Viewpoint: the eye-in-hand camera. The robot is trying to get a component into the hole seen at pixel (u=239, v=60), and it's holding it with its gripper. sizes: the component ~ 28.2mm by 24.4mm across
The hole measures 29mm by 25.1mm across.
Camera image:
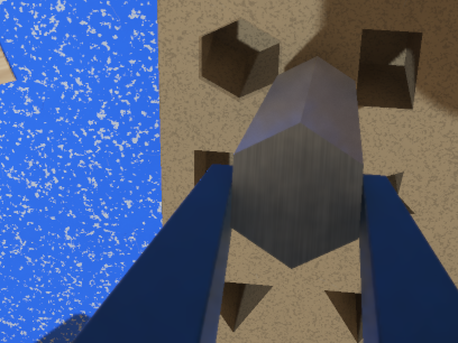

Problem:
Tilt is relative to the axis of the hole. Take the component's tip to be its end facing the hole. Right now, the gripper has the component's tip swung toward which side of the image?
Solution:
Right

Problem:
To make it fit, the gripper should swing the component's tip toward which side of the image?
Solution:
Left

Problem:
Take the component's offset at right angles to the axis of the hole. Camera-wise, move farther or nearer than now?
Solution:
Nearer

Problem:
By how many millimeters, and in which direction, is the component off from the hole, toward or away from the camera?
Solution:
6 mm away from the camera

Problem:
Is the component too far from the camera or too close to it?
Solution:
Too far from the camera, by 6 mm.

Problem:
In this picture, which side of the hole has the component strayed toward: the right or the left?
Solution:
It has strayed toward the right.

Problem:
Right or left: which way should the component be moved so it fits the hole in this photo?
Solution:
left

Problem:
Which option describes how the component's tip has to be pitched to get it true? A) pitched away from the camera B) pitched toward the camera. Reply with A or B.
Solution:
B
